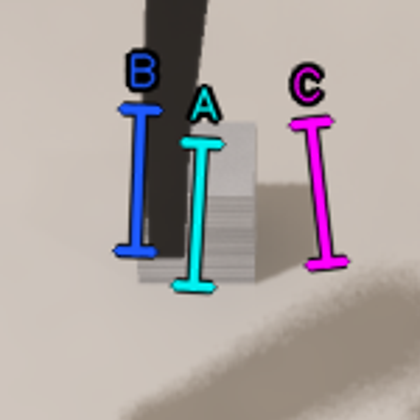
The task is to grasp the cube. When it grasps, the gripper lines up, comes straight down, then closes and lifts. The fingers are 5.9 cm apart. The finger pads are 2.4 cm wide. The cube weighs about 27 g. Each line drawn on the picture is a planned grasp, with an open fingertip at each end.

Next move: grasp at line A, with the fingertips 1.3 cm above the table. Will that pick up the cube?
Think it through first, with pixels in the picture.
Open fingertips: [202, 143] and [193, 286]
Way in: clear.
The fingers overlap it by 1.8 cm from their tips.
Width at the pads: 3.1 cm
Once gripped, the pads press on it head-on.
Weight: about 27 g
Center of mass: [197, 202], 0.0 cm horizontally from the middle of where it's gripped
The pads can hold that.
Answer: Yes.
